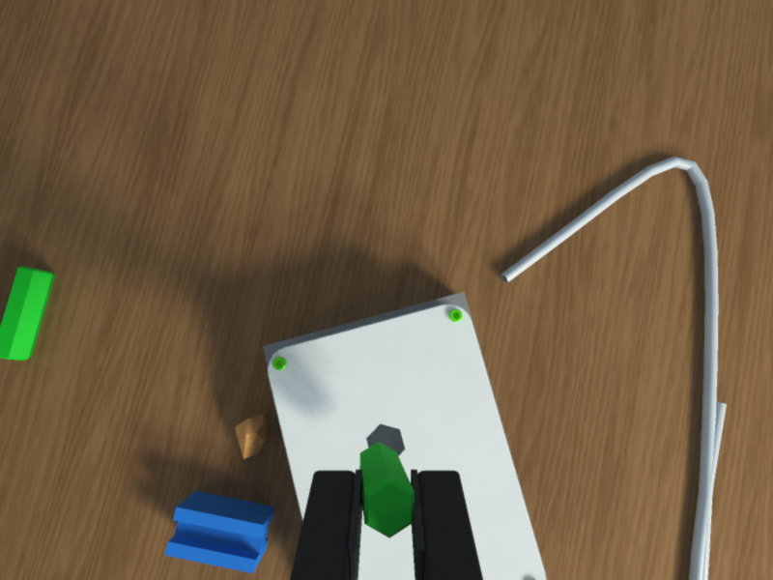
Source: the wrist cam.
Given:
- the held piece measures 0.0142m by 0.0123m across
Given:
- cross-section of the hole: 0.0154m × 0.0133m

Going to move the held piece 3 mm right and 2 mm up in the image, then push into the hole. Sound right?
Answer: No. Swing the held piece's tail end 5° left, pivoting on its tip. Roll it 15° counterclockwise, as seen from its tail end. Then make that move, and push it straight in.
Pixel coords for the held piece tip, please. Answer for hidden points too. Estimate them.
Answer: [378, 462]
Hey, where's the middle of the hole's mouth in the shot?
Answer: [385, 444]
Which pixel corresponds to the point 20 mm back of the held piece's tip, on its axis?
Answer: [383, 482]
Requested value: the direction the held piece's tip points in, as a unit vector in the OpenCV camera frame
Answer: [-0.09, 0.11, 0.99]
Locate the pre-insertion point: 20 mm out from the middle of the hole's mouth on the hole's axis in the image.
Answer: [385, 459]
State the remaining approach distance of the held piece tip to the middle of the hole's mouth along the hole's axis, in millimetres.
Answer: Can't tell exactly when looking along the axis: about 7 to 25 mm. A look from the side would help.
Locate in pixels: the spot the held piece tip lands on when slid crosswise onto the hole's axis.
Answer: [385, 457]
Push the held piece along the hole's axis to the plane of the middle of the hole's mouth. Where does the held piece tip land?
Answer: [378, 449]
